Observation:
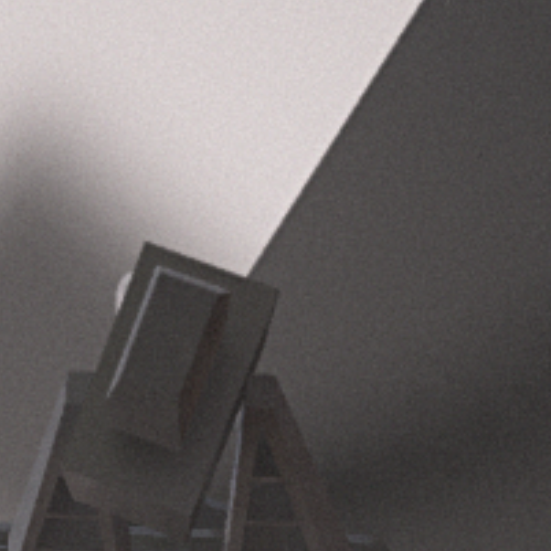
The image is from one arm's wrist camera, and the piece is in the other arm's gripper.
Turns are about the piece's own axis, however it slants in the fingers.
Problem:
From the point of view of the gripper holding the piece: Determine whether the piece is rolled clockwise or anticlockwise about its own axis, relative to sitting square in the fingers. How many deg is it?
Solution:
anticlockwise, 18.2°

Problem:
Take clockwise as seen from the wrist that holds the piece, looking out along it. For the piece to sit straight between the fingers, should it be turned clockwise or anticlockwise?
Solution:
clockwise

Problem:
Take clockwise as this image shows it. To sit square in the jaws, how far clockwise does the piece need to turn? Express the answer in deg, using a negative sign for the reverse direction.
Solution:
-18.2
